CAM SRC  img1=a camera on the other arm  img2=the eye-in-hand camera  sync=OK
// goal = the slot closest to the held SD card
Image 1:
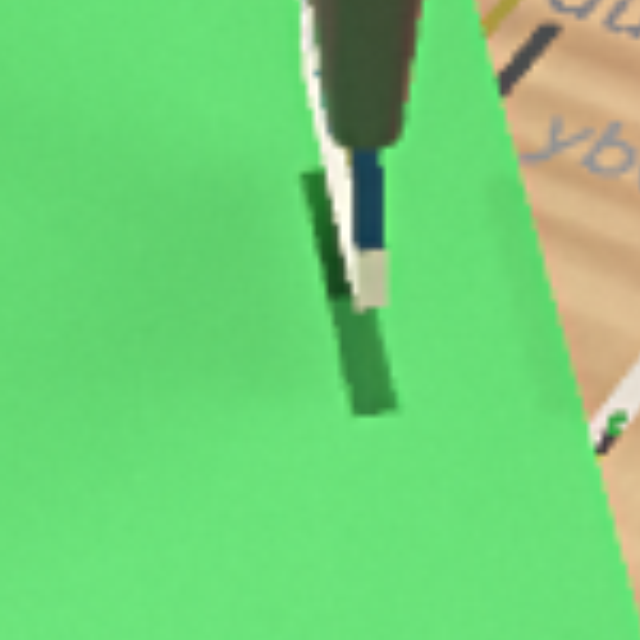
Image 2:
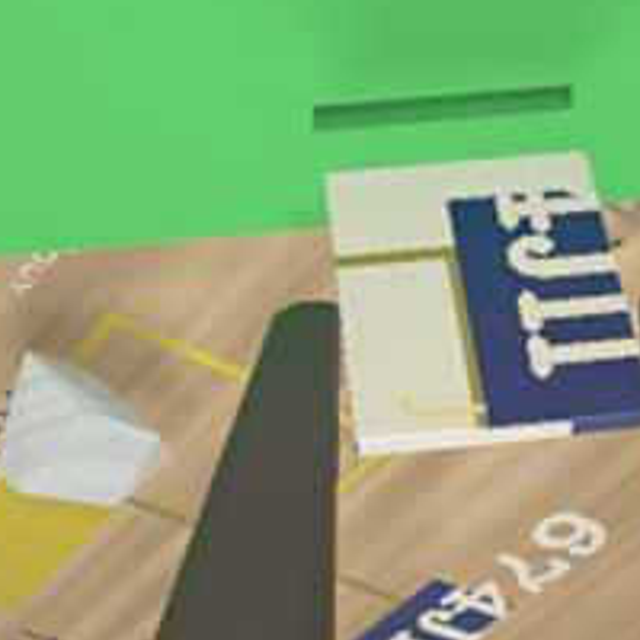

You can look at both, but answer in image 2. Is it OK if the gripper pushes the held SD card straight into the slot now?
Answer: Yes. It's lined up and straight, so push it straight in.
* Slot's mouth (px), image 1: [349, 284]
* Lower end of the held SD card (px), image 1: [344, 188]
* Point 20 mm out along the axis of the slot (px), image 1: [336, 52]
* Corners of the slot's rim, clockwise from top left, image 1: [300, 168], [344, 163], [399, 407], [354, 413]
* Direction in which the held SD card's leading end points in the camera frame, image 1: [-0.01, 0.54, 0.84]
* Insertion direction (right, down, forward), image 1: [0.00, 0.54, 0.84]
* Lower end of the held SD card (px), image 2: [455, 169]
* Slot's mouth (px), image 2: [443, 110]
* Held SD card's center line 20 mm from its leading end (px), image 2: [485, 325]
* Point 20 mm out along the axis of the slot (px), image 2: [472, 254]
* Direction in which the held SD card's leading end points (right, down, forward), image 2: [-0.11, -0.68, 0.72]
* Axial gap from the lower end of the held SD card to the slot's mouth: 8.6 mm
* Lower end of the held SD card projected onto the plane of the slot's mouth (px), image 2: [443, 111]
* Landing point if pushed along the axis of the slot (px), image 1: [349, 284]
